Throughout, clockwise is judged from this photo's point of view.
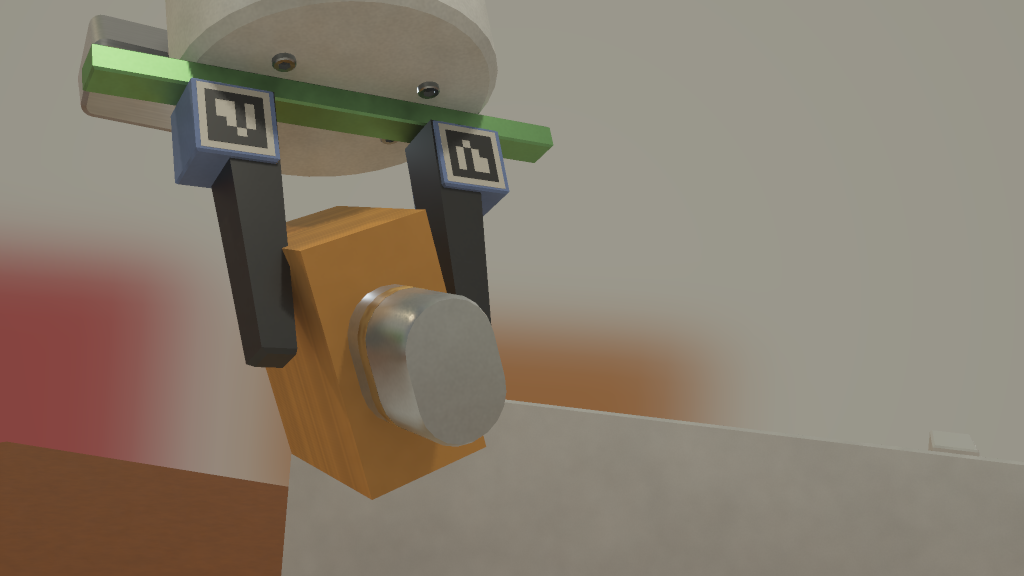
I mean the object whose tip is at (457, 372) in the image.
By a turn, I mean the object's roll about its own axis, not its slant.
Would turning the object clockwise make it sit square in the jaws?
yes

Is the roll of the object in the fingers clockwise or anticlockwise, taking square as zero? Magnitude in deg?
anticlockwise, 22.6°
